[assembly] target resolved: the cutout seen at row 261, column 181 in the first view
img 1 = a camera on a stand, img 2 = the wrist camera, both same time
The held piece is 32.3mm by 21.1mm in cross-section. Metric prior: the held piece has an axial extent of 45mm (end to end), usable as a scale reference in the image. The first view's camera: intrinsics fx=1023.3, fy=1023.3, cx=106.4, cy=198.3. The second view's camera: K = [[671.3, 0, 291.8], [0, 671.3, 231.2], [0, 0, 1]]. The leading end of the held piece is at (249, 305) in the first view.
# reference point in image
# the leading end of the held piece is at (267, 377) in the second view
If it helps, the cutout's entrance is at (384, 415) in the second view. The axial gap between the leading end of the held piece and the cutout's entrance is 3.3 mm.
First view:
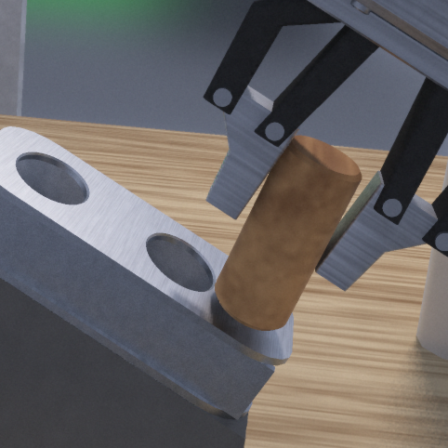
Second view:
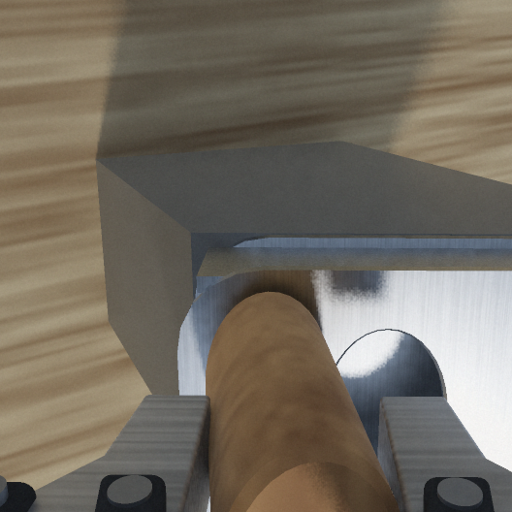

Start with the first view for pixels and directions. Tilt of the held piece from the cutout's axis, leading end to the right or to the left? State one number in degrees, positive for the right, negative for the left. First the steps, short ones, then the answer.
Leading end at (249, 305)
30 mm back along its center line: (299, 206)
If it were straight, that would be at (314, 215)
The difference has a component of 17.8 px to the left
At about 3.97 px/mm, that's 17.8 / 3.97 = 4.5 mm
Its tail end leans asin(4.5 / 30) = 9° that way, so its leading end points to the right
Final answer: 9
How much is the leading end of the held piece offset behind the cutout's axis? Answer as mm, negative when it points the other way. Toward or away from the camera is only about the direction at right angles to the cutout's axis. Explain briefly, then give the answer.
The first view: leading end at (249, 305), cutout at (181, 261)
The second view: leading end at (267, 377), cutout at (384, 415)
Let g be the gap along the axis, d the offset away from the first view's camera, and s the offset to the right in the first view
s ≈ 21.6 mm
In the first view it looks 0.7 mm out along the axis: 0.94 g + 0.33 d - 0.01 s = 0.7
In the second view it looks -9.9 mm out along the axis: 0.53 g + 0.79 d - 0.3 s = -9.9
Solving: g = 3.3 mm, d = -6.5 mm
Final answer: -6.5
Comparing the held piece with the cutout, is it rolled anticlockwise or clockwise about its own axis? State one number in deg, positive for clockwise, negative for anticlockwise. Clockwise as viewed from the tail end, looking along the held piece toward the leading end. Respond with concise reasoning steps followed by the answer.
Across its leading end, its midline runs from (217, 290) to (281, 320)
Matched to the cutout, that would run from (217, 290) to (281, 320)
So it's rolled about 0°
Final answer: 0
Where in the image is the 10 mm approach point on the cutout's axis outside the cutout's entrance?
(201, 232)
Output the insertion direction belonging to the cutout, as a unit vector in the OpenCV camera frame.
[-0.51, 0.80, 0.32]
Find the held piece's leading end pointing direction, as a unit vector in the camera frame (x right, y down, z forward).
[-0.38, 0.87, 0.31]
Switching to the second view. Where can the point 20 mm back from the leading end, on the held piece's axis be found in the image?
(283, 446)
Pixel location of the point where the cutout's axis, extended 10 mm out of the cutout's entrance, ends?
(392, 448)
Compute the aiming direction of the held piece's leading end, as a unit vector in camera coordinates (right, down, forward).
[-0.14, -0.28, 0.95]
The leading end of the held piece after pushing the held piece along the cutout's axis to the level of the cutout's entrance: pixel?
(268, 368)
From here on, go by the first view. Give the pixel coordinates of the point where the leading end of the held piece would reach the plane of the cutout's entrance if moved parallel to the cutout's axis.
(242, 314)
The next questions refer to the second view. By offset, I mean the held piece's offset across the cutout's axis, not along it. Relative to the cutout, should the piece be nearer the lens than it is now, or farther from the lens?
Farther
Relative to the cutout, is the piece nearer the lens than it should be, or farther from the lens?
Nearer
